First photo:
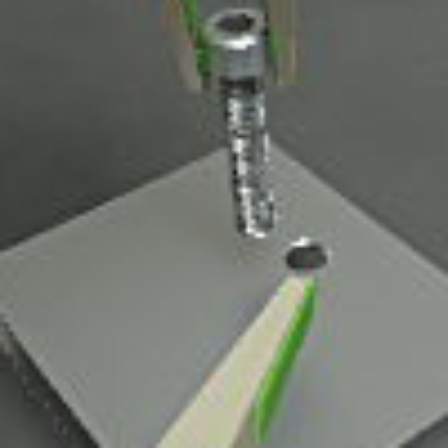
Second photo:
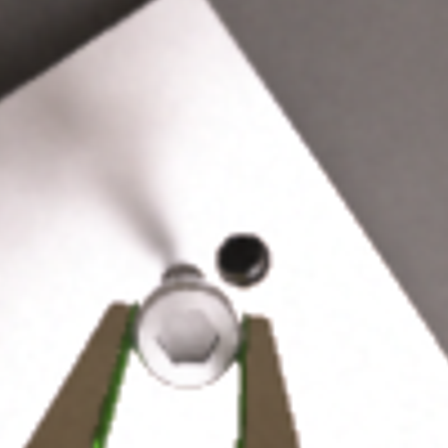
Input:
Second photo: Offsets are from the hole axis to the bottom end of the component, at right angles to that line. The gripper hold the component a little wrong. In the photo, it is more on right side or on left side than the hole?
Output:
Left side

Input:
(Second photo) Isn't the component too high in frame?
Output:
No
